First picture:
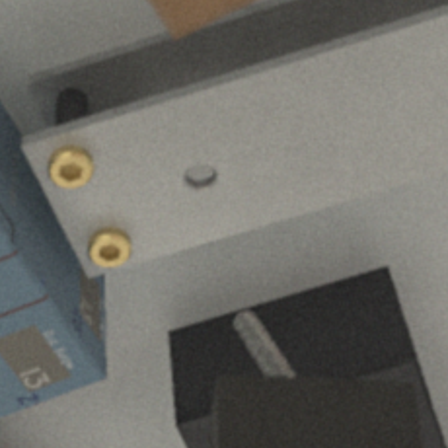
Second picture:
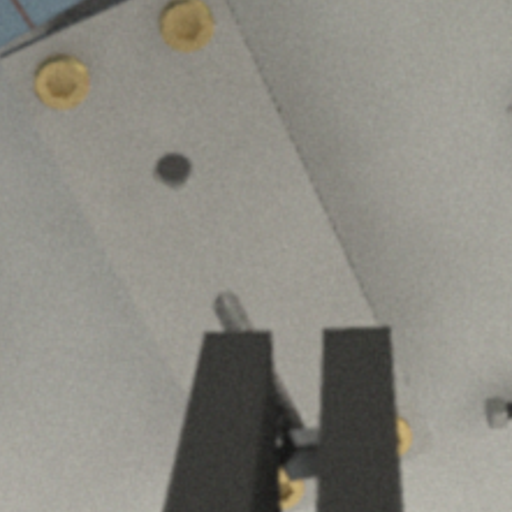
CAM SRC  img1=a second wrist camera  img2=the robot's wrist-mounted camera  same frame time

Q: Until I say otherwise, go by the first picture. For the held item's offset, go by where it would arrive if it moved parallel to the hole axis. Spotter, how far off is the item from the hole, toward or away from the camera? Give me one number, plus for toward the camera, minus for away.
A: +2.6 mm
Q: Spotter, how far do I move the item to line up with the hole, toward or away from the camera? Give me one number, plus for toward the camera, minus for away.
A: -2.6 mm
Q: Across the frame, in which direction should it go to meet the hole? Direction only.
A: left
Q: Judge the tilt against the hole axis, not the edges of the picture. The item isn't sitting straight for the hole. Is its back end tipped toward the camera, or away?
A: Toward
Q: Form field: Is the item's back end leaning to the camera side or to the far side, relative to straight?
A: The back end leans 10° to the camera side.
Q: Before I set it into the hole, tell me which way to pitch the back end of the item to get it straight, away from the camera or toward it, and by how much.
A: Away from the camera by 10°
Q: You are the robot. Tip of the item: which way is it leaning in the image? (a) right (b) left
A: b
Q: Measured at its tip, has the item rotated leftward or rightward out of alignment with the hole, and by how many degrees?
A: Leftward, 15°
